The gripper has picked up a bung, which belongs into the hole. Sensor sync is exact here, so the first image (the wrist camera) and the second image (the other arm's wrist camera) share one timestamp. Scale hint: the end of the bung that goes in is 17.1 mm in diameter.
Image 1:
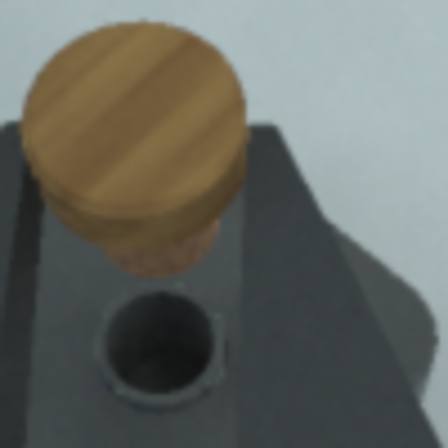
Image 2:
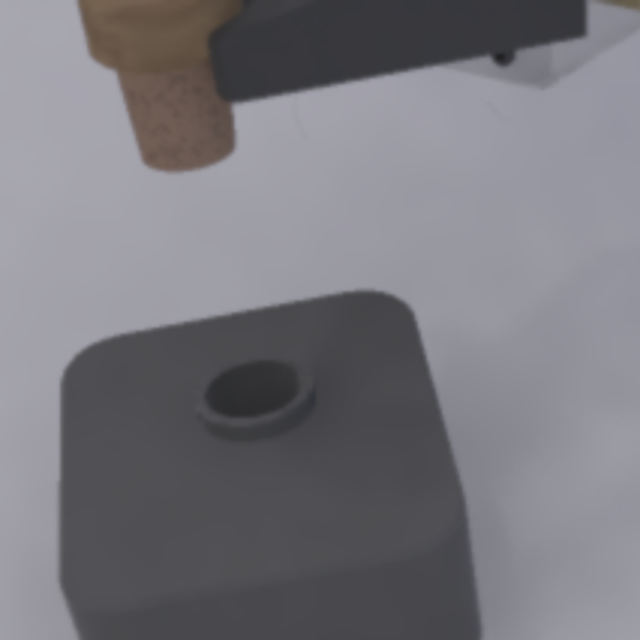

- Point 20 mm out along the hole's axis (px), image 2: (230, 288)
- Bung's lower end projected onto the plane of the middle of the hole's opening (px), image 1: (185, 350)
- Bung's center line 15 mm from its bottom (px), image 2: (170, 56)
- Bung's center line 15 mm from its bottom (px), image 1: (143, 164)
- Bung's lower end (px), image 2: (188, 150)
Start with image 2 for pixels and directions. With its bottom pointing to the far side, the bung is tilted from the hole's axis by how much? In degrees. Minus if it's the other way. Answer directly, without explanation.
-1
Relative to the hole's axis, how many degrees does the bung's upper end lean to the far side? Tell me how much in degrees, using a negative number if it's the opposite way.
+1
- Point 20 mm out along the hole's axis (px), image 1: (145, 289)
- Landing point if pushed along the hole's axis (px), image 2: (241, 378)
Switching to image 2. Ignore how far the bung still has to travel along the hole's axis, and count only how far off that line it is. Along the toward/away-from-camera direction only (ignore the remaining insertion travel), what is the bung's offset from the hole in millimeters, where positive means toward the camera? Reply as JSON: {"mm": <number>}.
{"mm": -4}
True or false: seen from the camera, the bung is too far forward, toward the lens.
False
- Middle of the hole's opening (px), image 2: (253, 389)
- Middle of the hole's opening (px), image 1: (159, 342)
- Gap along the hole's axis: 43 mm
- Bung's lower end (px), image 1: (157, 221)
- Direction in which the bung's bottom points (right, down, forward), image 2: [0.10, 0.72, 0.69]
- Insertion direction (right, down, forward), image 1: [-0.01, 0.53, 0.85]
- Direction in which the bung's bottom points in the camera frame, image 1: [-0.01, 0.49, 0.87]
